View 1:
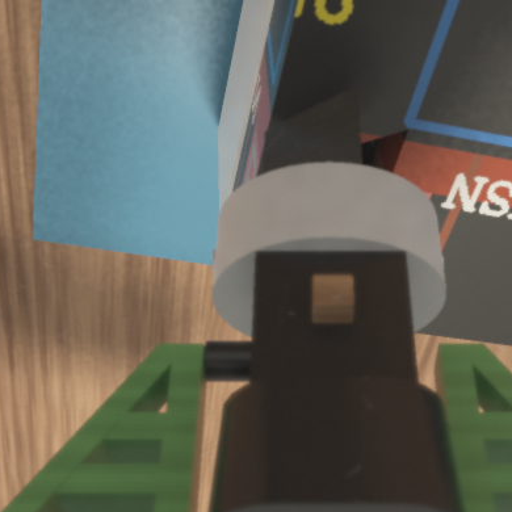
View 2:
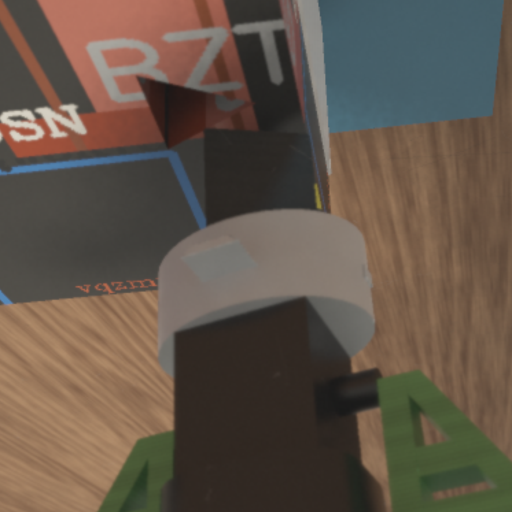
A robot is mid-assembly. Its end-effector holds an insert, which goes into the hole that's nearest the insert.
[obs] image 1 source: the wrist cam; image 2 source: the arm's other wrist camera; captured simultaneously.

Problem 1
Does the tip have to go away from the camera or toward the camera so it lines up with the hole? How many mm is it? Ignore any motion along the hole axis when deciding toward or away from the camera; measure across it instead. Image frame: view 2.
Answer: 5 mm toward
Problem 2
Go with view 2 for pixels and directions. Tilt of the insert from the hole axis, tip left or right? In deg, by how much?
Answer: 1° left
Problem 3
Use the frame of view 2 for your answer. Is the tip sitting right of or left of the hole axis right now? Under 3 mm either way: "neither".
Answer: Right
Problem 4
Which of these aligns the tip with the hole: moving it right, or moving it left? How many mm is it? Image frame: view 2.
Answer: 8 mm left
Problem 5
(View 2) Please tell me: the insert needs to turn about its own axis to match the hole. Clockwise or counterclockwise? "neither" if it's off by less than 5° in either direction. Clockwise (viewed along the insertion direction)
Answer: Clockwise
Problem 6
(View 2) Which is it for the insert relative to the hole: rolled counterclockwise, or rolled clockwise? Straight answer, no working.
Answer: Counterclockwise
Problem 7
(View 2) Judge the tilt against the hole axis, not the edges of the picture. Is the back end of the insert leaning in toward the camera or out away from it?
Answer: toward
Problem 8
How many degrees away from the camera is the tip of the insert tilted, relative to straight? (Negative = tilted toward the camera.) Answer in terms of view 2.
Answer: 8°
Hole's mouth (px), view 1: [361, 171]
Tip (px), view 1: [324, 128]
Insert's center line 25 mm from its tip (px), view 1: [328, 270]
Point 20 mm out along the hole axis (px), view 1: [381, 264]
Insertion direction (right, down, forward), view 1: [-0.07, -0.73, 0.68]
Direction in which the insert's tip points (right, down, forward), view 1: [0.00, -0.81, 0.59]
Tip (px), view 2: [253, 151]
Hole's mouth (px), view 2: [186, 110]
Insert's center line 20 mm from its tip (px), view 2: [261, 278]
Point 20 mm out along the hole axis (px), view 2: [186, 253]
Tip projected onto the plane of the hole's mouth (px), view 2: [253, 136]
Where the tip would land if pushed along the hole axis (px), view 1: [323, 119]
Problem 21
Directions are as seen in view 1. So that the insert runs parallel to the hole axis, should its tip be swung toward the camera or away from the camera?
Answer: Away
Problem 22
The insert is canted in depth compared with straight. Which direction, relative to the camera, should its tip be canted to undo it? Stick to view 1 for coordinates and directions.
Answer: Away from the camera
